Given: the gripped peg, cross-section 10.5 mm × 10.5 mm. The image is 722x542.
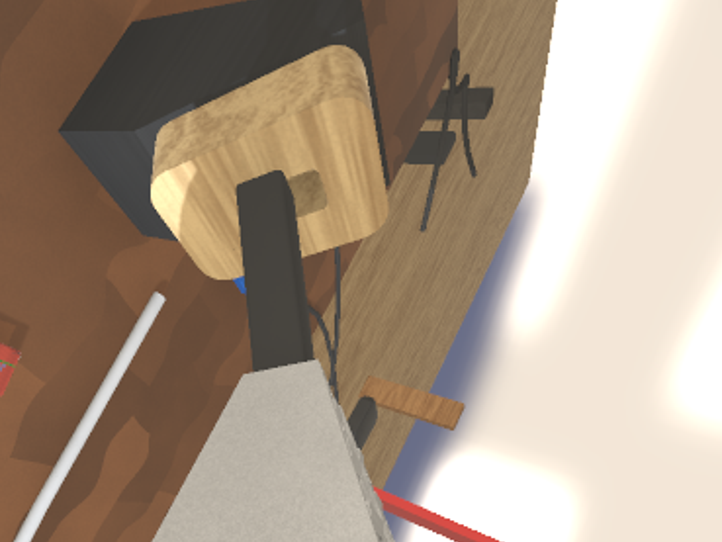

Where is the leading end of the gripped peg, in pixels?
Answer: (265, 194)
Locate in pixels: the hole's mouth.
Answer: (300, 197)
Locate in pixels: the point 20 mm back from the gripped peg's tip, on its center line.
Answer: (274, 277)
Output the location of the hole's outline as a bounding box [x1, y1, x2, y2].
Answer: [269, 168, 329, 223]
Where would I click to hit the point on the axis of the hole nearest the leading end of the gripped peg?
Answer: (301, 217)
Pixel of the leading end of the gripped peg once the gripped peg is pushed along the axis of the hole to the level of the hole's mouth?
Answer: (264, 173)
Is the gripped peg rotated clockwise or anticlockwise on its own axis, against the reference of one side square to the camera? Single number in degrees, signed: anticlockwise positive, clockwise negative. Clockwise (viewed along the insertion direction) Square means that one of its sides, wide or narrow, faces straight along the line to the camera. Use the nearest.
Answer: 14.8
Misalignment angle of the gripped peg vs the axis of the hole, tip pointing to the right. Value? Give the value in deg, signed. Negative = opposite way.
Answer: -3.3
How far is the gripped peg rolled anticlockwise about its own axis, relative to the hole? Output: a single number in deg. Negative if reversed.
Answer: -1.3
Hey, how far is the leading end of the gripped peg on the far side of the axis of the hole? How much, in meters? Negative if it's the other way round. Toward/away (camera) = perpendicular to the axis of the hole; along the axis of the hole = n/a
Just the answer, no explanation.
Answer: -0.0070
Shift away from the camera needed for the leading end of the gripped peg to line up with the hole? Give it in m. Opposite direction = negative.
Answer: 0.0070
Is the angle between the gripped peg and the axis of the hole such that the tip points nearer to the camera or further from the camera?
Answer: nearer
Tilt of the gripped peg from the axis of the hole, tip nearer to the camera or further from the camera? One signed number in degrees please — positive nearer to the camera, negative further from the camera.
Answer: 10.4
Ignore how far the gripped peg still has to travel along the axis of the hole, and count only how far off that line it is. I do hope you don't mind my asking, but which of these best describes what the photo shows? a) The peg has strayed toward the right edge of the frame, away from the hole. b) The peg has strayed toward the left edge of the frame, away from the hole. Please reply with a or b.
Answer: b
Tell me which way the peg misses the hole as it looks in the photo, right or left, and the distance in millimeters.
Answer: Left, 7.6 millimeters
